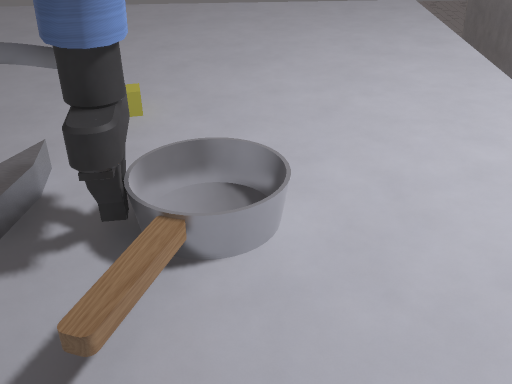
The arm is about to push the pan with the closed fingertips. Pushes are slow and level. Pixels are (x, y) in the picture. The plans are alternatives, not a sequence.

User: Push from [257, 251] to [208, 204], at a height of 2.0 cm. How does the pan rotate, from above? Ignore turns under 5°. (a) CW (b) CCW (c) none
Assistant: c

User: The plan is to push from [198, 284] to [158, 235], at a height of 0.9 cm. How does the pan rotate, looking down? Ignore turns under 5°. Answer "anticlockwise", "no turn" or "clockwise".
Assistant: clockwise

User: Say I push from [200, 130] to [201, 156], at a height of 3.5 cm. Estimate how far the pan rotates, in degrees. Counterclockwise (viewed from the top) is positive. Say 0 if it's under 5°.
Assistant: 0

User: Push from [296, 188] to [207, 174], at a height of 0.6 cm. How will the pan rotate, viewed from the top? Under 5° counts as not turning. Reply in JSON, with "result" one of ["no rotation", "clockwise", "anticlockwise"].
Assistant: {"result": "anticlockwise"}

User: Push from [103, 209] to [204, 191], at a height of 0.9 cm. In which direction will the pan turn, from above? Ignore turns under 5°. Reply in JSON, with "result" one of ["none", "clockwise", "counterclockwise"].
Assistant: {"result": "clockwise"}

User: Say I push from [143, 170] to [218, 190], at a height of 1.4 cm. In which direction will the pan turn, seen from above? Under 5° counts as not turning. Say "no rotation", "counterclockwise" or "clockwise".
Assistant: clockwise
